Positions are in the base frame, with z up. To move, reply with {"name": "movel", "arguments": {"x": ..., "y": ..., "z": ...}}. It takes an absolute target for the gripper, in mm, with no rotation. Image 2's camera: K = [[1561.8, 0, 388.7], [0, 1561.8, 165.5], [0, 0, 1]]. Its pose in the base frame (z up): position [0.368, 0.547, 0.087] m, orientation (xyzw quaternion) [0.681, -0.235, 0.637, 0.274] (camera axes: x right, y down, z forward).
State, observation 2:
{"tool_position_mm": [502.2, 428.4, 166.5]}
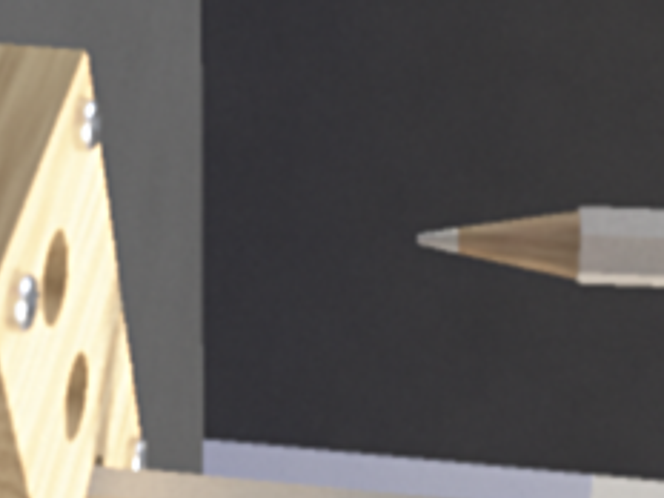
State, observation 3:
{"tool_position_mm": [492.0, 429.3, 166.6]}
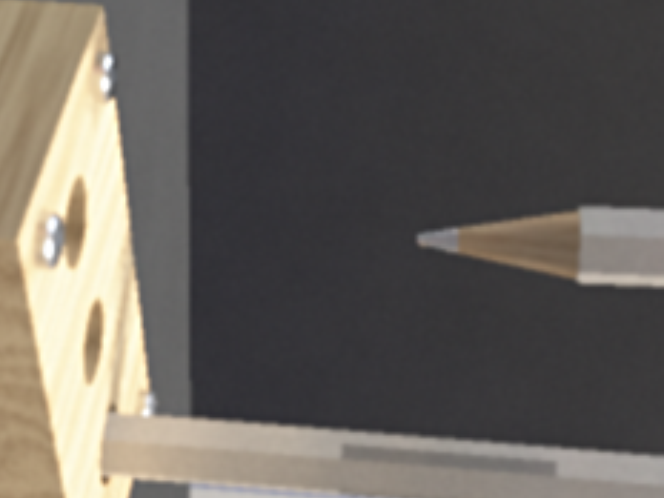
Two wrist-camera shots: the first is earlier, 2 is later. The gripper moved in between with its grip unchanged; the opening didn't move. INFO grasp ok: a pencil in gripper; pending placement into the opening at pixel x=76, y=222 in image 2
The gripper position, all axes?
[492.0, 429.3, 166.6]

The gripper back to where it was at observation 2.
{"name": "movel", "arguments": {"x": 502.2, "y": 428.4, "z": 166.5}}

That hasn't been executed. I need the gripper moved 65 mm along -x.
{"name": "movel", "arguments": {"x": 427.0, "y": 429.3, "z": 166.6}}
